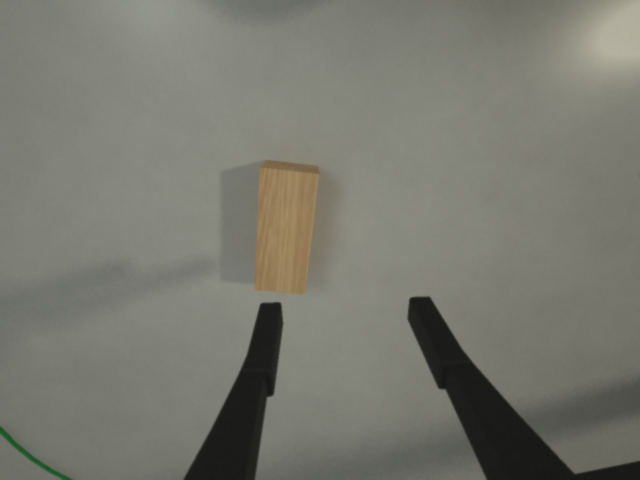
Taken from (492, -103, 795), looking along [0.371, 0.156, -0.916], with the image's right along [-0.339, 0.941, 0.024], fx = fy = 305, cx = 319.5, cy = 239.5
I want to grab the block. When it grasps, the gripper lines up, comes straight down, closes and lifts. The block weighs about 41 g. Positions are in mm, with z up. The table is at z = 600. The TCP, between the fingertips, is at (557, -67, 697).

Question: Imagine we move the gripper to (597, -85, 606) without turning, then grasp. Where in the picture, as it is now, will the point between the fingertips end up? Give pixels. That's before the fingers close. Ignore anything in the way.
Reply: (286, 268)

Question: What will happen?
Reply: It's held firmly, and lifts cleanly.
